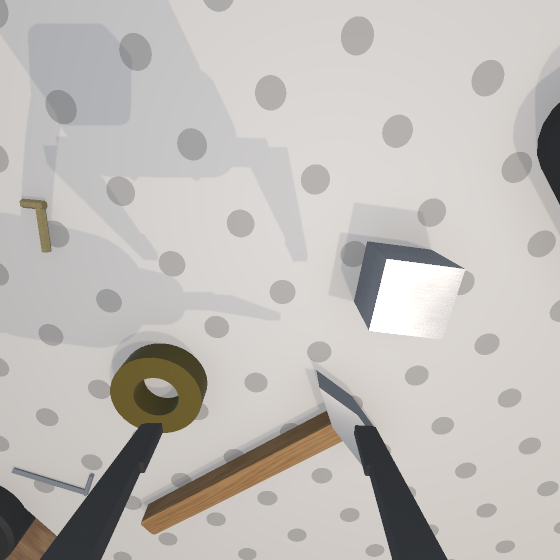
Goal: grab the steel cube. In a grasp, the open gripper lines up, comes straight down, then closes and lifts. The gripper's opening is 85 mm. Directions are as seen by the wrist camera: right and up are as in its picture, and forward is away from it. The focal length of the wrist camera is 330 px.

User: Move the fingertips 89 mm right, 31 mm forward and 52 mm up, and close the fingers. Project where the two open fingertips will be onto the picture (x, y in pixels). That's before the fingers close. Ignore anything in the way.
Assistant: (347, 305) and (506, 307)

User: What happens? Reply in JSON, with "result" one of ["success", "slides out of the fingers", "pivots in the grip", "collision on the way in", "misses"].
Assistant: {"result": "misses"}
